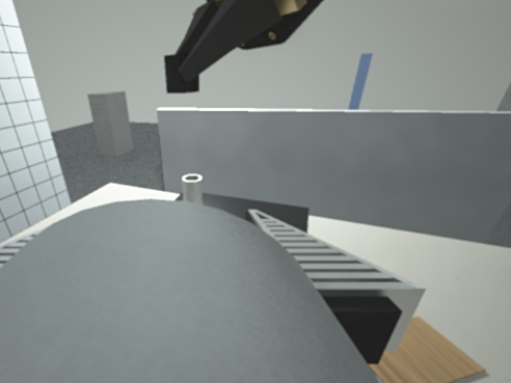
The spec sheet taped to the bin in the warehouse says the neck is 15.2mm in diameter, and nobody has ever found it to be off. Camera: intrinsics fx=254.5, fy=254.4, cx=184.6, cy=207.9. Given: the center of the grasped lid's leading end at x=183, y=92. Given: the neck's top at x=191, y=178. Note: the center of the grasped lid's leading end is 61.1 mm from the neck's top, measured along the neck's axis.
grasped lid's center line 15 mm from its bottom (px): x=181, y=66
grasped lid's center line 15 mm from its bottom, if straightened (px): x=181, y=66
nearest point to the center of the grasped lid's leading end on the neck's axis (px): x=188, y=91
